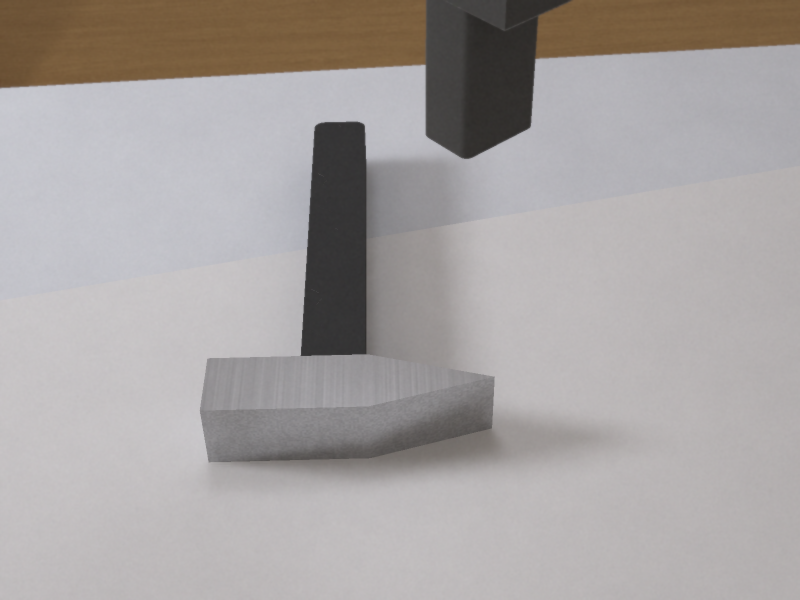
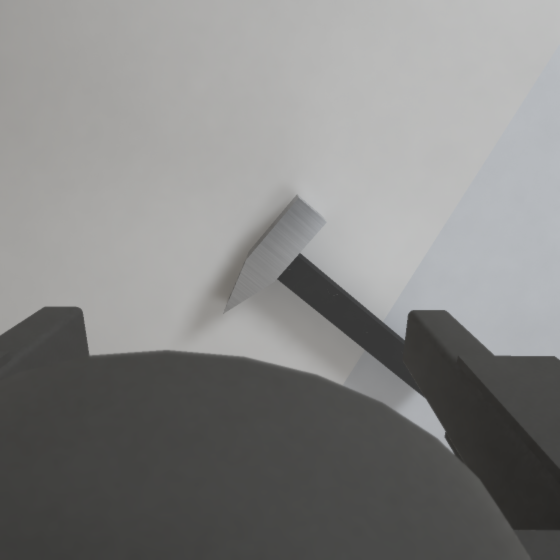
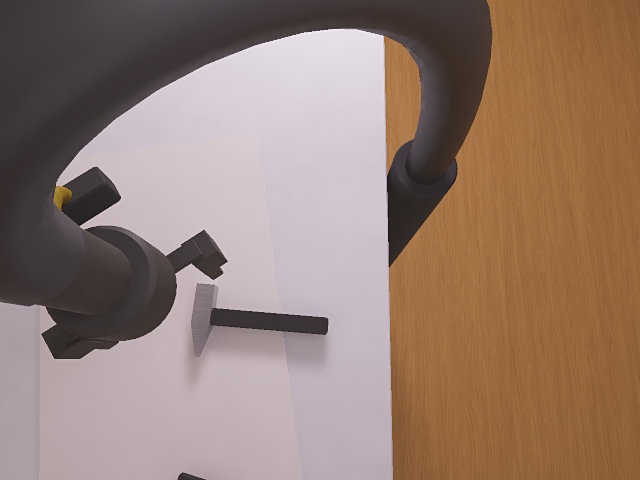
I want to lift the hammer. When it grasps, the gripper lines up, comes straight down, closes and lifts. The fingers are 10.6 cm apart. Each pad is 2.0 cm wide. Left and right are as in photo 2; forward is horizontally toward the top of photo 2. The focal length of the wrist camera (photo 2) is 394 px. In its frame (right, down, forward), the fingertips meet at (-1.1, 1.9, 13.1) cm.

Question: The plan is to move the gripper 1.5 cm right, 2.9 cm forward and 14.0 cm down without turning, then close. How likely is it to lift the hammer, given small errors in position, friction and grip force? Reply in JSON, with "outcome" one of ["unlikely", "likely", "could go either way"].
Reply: {"outcome": "could go either way"}

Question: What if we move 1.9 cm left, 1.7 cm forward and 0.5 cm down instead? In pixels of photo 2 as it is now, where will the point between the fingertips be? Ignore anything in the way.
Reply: (189, 281)

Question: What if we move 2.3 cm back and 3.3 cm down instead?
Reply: (253, 349)
